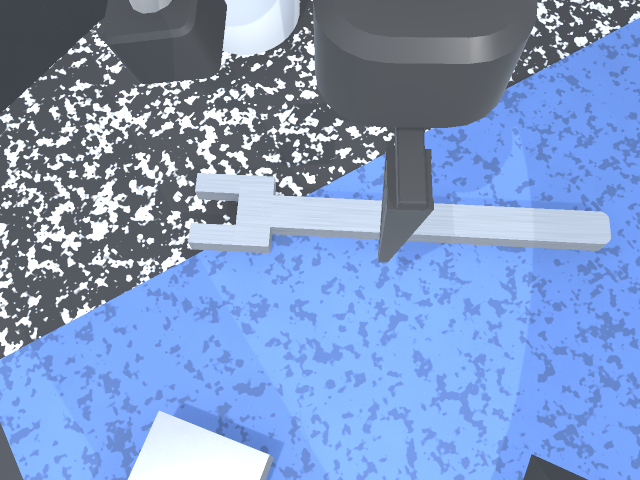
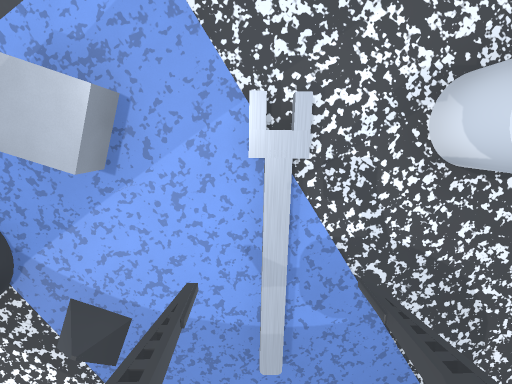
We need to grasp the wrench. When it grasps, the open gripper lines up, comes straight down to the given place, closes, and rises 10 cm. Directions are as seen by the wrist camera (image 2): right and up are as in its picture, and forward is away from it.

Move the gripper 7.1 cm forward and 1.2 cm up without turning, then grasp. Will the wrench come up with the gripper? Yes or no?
Yes

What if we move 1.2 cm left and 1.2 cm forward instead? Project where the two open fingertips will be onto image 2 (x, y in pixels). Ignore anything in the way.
(181, 277) and (325, 274)

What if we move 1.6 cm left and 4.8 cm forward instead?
(191, 259) and (304, 256)
